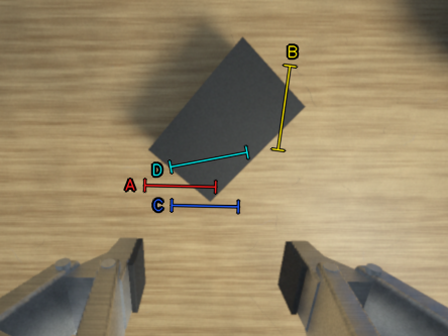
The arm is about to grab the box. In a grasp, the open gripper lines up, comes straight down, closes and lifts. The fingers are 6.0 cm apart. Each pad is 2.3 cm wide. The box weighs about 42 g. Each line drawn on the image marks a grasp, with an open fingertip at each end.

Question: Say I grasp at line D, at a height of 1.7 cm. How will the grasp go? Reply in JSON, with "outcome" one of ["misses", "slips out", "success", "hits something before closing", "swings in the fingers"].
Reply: {"outcome": "hits something before closing"}
